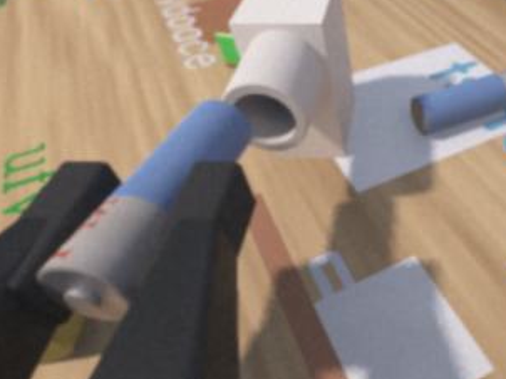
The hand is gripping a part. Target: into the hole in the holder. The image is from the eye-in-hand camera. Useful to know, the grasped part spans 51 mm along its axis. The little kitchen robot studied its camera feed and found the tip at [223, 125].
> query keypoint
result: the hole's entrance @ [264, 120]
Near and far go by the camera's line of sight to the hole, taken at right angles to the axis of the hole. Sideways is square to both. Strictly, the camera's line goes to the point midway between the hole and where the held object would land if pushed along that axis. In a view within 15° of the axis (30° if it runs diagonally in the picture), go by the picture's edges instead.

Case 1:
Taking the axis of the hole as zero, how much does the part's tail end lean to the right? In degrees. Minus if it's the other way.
-8.0
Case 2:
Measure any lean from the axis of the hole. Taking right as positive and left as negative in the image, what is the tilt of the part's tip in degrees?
8.0°
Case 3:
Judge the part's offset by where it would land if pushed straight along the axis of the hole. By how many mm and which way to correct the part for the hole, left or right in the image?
8 mm right
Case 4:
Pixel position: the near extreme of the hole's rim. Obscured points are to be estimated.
[274, 98]
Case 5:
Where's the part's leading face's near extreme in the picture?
[232, 103]
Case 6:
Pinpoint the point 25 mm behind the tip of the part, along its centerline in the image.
[169, 193]
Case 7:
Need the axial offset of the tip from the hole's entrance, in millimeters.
4
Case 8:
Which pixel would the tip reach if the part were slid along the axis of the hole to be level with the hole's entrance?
[229, 114]
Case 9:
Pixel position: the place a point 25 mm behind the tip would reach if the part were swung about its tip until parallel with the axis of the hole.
[186, 202]
